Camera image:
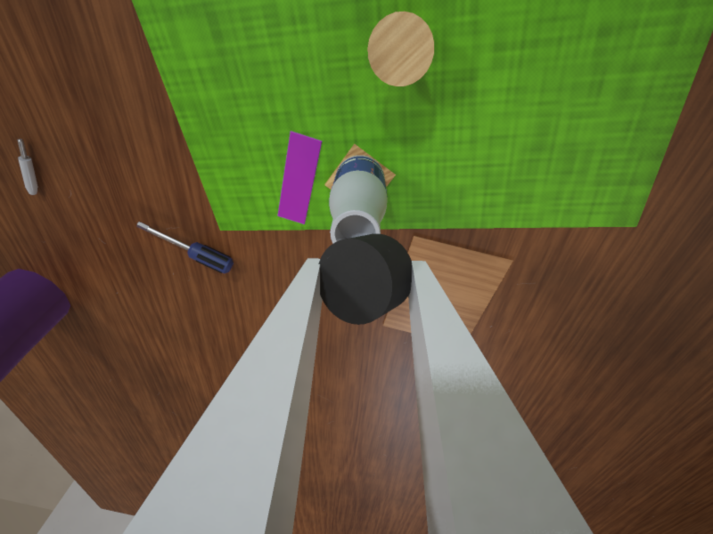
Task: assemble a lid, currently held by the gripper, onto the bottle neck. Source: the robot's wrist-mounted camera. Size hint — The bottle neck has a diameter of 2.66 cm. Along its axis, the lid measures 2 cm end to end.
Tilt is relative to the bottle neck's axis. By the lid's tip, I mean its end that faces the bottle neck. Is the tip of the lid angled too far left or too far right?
Too far right
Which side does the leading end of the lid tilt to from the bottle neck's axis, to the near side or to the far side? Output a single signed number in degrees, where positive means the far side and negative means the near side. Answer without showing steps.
17
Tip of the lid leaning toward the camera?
No
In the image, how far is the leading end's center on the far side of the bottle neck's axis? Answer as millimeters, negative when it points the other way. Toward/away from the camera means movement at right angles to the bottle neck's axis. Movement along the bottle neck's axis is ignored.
-5.3
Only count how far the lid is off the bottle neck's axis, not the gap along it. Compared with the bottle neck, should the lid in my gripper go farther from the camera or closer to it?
It should go farther from the camera.
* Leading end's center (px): (377, 272)
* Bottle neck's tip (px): (355, 234)
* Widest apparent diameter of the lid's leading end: 78 px
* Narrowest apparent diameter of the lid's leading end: 68 px
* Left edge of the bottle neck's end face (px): (331, 233)
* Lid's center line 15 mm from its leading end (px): (359, 279)
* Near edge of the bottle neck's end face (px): (355, 211)
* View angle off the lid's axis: 29°
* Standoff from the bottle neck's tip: 50.3 mm
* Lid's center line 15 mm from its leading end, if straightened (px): (378, 291)
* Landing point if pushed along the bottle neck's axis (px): (376, 225)
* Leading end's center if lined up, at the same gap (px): (351, 282)
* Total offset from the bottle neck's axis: 12.1 mm
